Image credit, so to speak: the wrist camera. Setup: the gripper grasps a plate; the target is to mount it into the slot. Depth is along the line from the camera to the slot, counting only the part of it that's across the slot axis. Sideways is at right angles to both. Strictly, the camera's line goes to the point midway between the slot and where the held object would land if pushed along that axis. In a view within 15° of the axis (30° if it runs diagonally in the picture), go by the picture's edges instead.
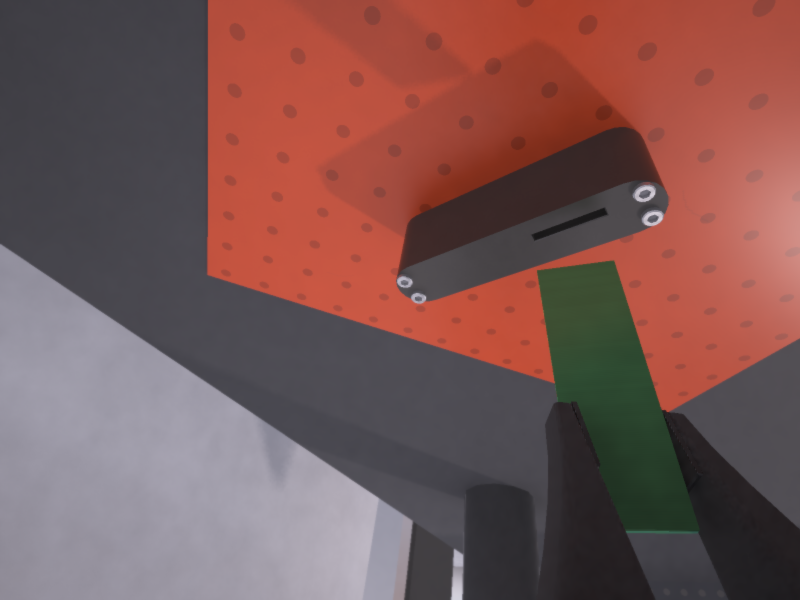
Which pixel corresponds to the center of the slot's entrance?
(568, 225)
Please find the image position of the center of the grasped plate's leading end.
(574, 267)
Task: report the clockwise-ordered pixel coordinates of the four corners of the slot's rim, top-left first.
(531, 235), (604, 208), (607, 215), (534, 241)
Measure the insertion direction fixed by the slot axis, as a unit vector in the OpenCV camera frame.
[0.13, -0.74, 0.66]
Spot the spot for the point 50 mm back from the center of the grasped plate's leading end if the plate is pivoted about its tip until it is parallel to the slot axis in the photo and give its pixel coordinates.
(600, 415)
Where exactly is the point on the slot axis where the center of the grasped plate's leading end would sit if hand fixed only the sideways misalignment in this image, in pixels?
(573, 255)
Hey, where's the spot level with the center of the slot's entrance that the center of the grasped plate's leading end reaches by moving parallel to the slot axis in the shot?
(569, 237)
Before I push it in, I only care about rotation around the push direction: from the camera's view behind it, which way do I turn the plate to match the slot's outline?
Counterclockwise
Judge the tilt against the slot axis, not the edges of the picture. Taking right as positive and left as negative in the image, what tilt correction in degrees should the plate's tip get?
2°
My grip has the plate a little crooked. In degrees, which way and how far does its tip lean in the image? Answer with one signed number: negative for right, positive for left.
2°
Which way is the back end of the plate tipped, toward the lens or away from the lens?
Away from the lens
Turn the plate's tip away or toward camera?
away
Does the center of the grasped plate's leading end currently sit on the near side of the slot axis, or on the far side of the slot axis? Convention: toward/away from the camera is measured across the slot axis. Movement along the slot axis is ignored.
far side
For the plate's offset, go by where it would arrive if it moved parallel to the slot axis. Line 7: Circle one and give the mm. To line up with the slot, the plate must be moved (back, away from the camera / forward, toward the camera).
Forward, toward the camera, 5.0 mm
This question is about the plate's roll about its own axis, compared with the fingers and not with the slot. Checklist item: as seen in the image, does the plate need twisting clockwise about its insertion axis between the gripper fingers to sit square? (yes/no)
Yes
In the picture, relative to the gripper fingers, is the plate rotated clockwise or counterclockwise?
It's rotated counterclockwise.
